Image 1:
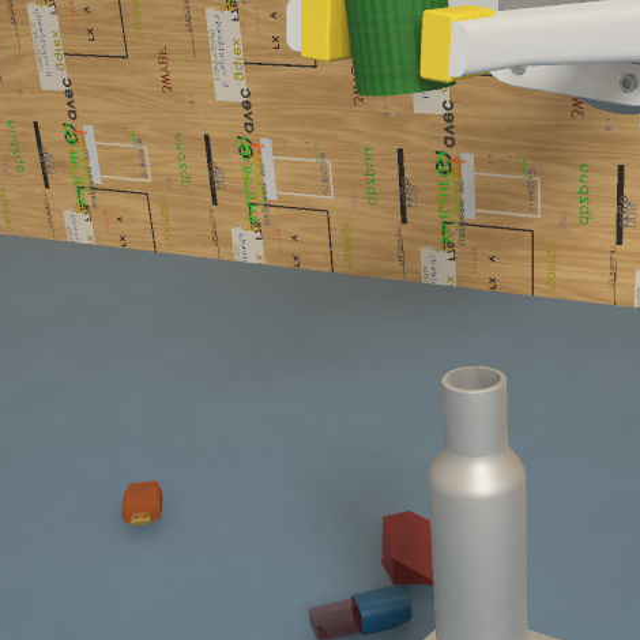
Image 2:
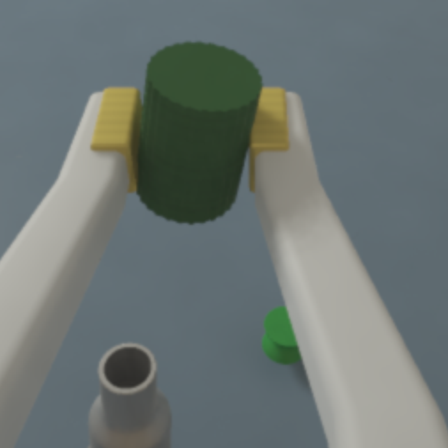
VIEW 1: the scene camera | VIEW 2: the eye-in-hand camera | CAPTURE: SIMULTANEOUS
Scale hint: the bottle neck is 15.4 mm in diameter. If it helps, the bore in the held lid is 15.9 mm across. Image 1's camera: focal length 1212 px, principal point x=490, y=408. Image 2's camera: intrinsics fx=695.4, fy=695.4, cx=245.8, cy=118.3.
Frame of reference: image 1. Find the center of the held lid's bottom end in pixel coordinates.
x=406, y=88
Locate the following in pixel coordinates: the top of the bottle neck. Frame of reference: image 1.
x=473, y=378
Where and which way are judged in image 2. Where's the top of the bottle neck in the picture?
x=127, y=367
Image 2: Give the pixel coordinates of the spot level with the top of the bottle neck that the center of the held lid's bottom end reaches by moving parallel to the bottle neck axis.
x=180, y=365
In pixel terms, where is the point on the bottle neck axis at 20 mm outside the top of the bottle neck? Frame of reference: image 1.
x=471, y=298
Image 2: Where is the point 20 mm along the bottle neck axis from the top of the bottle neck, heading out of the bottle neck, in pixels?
x=125, y=321
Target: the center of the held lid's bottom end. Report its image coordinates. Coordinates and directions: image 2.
x=186, y=185
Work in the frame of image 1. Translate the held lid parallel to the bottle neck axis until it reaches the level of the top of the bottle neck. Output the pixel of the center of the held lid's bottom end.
x=420, y=369
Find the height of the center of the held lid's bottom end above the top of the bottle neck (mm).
66.2 mm
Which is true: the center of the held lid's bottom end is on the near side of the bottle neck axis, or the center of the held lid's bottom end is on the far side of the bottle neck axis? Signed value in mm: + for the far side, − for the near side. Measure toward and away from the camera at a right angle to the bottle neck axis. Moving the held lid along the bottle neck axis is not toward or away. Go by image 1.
6.3
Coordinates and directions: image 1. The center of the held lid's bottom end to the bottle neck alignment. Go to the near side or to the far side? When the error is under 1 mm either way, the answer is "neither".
near side
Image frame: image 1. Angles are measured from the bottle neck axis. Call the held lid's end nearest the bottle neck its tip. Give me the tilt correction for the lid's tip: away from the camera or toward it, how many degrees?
Away from the camera, 4.1°
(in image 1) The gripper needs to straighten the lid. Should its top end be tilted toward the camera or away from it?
toward
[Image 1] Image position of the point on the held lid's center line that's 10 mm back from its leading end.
x=401, y=40
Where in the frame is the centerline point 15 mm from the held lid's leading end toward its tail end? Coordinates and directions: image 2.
x=195, y=131
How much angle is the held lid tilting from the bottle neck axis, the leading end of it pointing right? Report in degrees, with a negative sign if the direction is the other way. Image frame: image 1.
3.9
